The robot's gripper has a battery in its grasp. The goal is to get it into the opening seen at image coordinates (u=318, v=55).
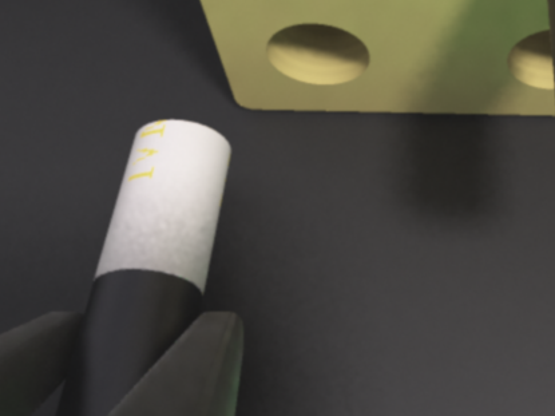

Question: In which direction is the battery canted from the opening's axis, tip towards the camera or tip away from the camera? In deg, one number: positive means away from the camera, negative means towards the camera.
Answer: 2

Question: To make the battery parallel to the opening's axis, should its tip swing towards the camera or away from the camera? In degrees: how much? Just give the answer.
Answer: Towards, 2 deg

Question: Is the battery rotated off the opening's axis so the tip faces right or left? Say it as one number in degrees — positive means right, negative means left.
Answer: -1

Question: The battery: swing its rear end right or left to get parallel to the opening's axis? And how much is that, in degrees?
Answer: Left, 1 deg

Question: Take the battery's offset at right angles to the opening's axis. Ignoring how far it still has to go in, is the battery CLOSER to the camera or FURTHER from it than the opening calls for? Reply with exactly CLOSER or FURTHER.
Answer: FURTHER

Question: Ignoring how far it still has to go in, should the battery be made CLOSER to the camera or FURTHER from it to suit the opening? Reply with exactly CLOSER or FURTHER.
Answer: CLOSER

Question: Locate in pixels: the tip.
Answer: (184, 143)

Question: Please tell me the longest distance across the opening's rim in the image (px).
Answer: 104 px

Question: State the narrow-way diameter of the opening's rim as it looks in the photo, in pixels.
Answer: 60 px

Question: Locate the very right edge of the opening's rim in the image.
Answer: (368, 64)

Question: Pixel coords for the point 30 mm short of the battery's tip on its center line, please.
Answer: (135, 343)

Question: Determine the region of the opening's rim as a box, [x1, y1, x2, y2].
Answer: [266, 23, 369, 84]

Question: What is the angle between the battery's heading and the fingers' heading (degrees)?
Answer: 49 deg

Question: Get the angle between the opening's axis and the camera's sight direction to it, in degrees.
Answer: 55 deg

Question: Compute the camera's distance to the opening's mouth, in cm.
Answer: 12.7 cm

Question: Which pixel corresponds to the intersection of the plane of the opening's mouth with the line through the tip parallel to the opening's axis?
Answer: (200, 78)

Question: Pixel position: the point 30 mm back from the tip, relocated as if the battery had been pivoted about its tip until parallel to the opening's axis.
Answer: (133, 346)

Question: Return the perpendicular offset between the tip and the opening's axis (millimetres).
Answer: 21.2 mm
